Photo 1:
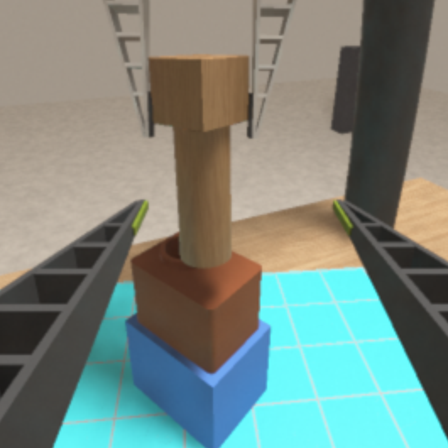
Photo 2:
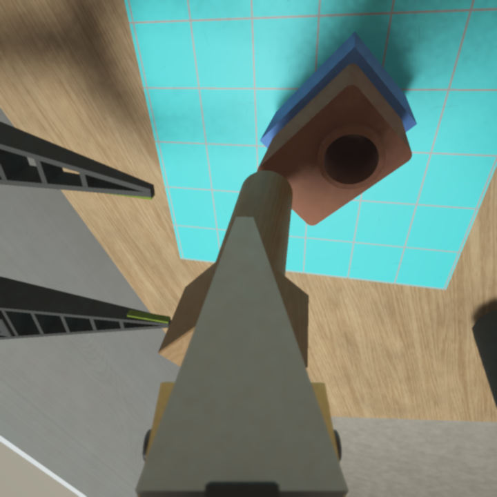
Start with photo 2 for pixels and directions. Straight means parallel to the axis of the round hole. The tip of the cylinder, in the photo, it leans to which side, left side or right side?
left
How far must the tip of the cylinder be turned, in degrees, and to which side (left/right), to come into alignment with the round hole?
5 degrees, right
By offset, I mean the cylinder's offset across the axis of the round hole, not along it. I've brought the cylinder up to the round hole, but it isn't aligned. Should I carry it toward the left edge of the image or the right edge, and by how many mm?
The right edge, 43.0 mm
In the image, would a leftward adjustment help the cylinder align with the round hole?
No
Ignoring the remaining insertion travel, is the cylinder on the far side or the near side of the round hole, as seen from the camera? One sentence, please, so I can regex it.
It is on the far side.
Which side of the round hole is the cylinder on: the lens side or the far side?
the far side
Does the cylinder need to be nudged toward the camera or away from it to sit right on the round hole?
Toward it
